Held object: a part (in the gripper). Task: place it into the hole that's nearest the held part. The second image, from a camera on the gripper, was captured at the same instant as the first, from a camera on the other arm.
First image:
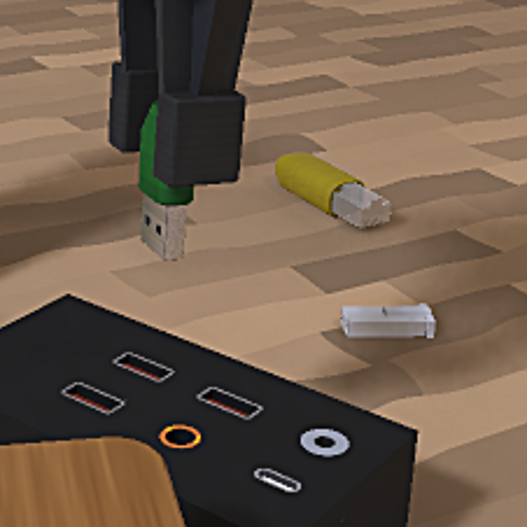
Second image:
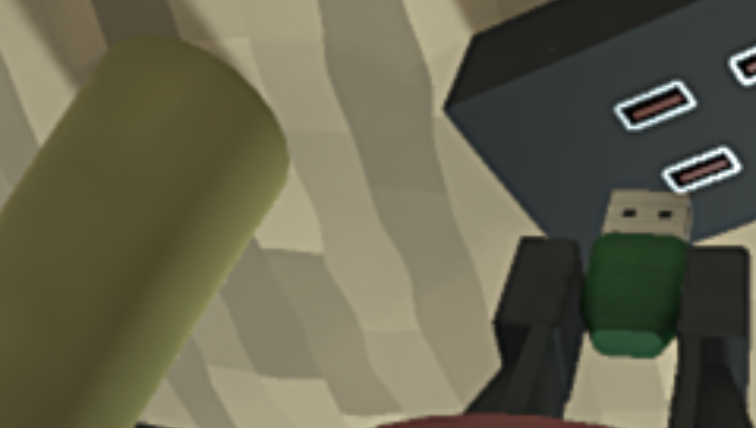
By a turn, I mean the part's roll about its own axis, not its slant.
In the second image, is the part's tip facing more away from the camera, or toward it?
away

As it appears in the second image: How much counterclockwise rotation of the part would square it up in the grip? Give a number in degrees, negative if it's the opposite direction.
0
